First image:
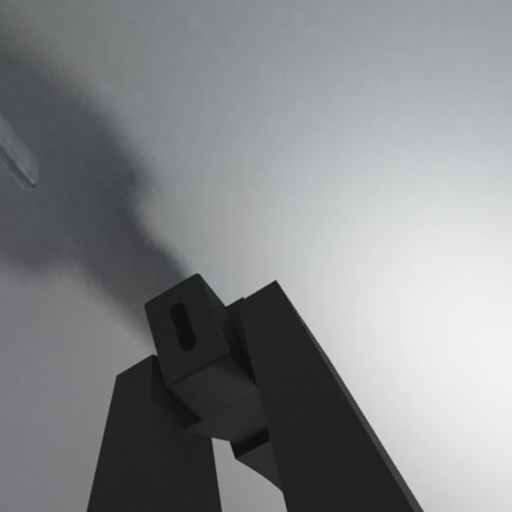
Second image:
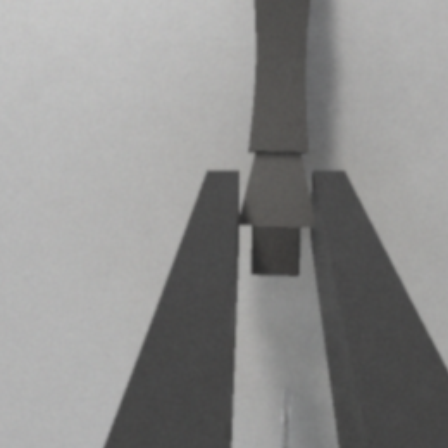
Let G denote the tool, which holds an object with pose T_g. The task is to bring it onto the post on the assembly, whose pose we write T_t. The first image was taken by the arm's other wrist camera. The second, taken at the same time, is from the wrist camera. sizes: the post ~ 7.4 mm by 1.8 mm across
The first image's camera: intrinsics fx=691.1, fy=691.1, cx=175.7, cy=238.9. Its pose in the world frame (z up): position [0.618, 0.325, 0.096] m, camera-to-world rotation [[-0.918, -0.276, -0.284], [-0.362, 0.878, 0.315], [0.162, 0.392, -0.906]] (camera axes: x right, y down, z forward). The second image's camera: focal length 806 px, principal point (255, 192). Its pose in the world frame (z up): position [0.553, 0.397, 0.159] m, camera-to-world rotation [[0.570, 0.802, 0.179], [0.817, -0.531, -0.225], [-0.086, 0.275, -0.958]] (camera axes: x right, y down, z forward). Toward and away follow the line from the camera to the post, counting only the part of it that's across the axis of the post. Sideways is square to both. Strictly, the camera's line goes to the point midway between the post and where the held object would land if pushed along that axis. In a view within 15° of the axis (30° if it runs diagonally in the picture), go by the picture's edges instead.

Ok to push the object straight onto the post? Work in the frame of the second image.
No. Swing the object's tail end 15° toward the camera, pivoting on its leading end. Turn it 5° clockwise, as seen from its tail end. Shift the object 3 mm right. Then push it straight on.
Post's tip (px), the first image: (34, 178)
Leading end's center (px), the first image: (182, 326)
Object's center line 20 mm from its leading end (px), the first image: (252, 402)
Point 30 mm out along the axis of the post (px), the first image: (188, 368)
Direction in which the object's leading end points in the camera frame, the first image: [-0.48, -0.60, -0.64]
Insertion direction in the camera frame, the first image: [-0.54, -0.73, -0.41]
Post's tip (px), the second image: (286, 396)
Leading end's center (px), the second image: (274, 271)
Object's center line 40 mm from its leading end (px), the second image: (280, 43)
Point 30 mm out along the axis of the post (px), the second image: (290, 243)
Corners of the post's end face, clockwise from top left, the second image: (284, 387), (289, 388), (288, 406), (283, 405)
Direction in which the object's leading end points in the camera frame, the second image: [-0.03, 1.00, 0.01]
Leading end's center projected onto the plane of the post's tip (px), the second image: (271, 395)
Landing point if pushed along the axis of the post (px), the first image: (55, 163)
